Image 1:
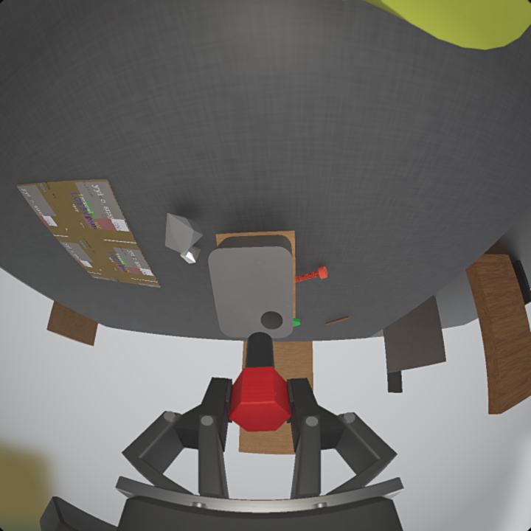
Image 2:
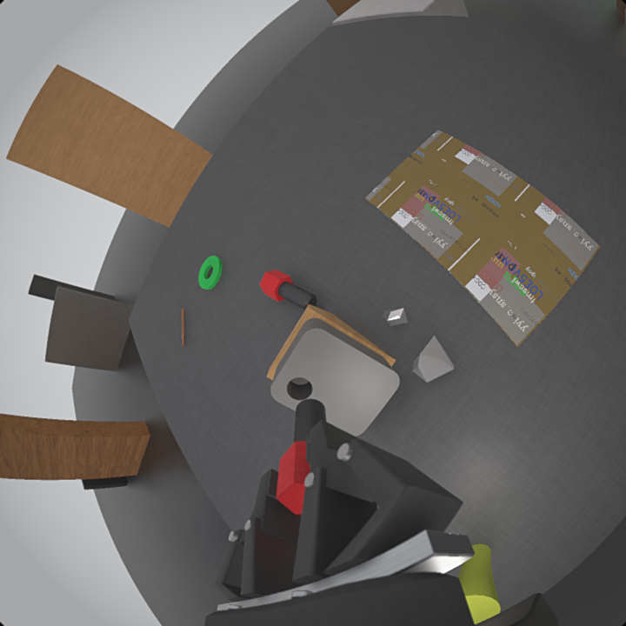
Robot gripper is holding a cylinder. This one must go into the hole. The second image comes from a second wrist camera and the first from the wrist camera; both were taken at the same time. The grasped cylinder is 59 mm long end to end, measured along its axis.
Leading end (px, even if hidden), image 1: [259, 340]
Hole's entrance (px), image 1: [271, 320]
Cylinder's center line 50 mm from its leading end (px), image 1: [259, 403]
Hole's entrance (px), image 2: [299, 389]
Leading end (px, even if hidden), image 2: [310, 408]
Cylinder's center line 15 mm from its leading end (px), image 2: [310, 426]
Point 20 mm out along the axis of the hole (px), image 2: [298, 404]
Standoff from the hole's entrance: 28.0 mm
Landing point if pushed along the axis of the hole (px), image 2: [309, 385]
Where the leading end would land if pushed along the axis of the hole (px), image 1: [264, 315]
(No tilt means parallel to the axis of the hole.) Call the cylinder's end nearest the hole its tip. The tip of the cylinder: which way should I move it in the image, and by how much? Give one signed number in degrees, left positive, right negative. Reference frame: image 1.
-6°
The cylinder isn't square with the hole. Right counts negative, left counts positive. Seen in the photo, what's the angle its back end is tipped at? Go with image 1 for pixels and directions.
-6°
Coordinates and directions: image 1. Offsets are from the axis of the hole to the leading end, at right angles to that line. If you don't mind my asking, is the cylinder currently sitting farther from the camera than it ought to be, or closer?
closer
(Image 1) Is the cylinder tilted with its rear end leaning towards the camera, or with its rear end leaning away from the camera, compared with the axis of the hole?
Towards
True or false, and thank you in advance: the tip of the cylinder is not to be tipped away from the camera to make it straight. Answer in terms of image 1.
True
